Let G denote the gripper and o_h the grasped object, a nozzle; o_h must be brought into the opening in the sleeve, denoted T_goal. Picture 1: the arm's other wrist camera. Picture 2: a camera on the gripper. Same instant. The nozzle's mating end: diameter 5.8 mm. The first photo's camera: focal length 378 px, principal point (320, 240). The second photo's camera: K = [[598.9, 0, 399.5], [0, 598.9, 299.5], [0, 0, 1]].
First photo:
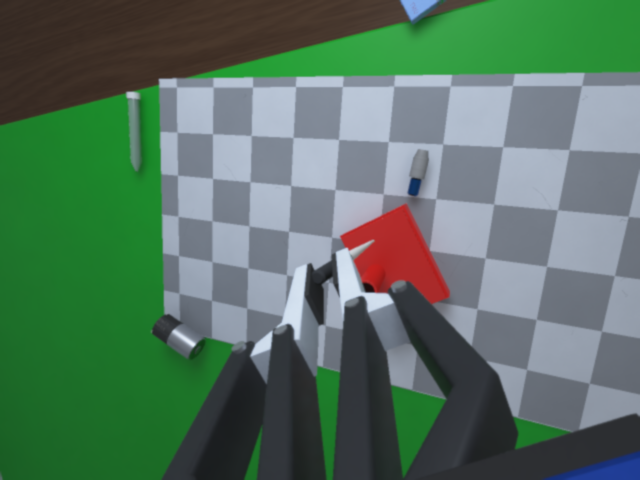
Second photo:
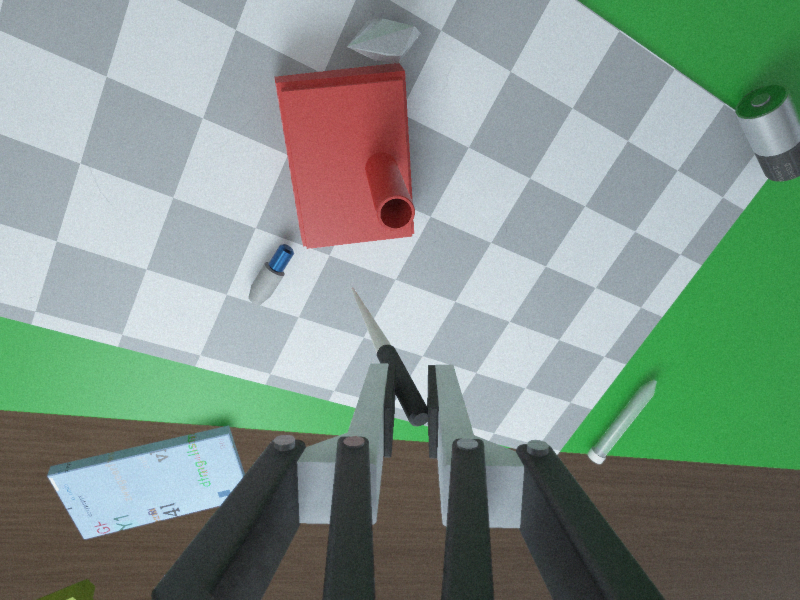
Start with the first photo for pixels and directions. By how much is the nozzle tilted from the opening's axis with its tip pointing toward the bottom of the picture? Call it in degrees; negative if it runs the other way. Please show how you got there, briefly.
Tip at (373, 240)
50 mm back along its center line: (343, 260)
If it were straight, that would be at (360, 254)
The difference has a component of 7.6 px toward the bottom of the picture
At about 2.01 px/mm, that's 7.6 / 2.01 = 3.8 mm
Its rear end leans asin(3.8 / 50) = 4° that way, so its tip points toward the top of the picture
Final answer: -4
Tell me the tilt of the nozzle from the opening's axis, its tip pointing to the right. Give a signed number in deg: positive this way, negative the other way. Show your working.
Tip at (373, 240)
50 mm back along its center line: (343, 260)
If it were straight, that would be at (360, 254)
The difference has a component of 16.9 px to the left
At about 2.01 px/mm, that's 16.9 / 2.01 = 8.4 mm
Its rear end leans asin(8.4 / 50) = 10° that way, so its tip points to the right
Final answer: +10
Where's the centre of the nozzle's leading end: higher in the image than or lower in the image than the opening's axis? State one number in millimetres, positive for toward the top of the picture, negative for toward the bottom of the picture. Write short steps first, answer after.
Tip at (373, 240), opening at (365, 291)
Gap along the axis ≈ 5.3 mm
Pushed straight in, it lands at (374, 239)
Its miss has a component of 52.5 px toward the top of the picture
Scale that way ≈ 1.55 px/mm
Offset = 52.5 / 1.55 = 33.9 mm
Final answer: +33.9
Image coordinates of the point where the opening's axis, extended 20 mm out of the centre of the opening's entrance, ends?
(360, 300)
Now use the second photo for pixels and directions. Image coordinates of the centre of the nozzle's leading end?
(352, 288)
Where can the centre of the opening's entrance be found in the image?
(396, 213)
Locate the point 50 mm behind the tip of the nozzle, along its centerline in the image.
(389, 359)
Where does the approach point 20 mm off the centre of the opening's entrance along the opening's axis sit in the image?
(403, 235)
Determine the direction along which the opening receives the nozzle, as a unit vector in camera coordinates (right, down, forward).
[-0.13, -0.51, 0.85]
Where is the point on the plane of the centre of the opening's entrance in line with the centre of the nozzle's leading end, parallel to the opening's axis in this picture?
(351, 282)
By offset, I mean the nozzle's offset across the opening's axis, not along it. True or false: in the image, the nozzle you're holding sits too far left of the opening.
True
